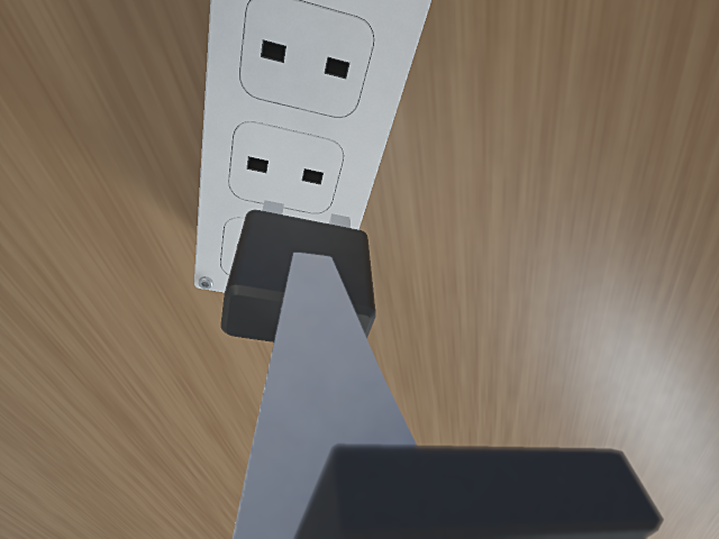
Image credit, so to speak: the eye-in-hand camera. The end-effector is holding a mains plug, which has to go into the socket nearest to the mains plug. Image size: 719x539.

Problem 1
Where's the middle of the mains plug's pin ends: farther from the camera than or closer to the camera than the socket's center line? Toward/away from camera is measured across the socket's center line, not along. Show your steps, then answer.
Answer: Leading end at (306, 213), socket at (285, 170)
Gap along the axis ≈ 37.5 mm
Pushed straight in, it lands at (311, 162)
Its miss has a component of 12.7 px closer to the camera
Scale that way ≈ 2.31 px/mm
Offset = 12.7 / 2.31 = 5.5 mm
Answer: closer
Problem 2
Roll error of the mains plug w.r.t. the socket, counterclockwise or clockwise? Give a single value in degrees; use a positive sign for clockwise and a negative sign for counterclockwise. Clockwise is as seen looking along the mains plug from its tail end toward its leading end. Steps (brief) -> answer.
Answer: Across its leading end, its midline runs from (263, 204) to (348, 221)
Matched to the socket, that would run from (263, 204) to (348, 221)
So it's rolled about 0°
Answer: 0
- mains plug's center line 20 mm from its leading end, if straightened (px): (304, 249)
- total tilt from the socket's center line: 0°
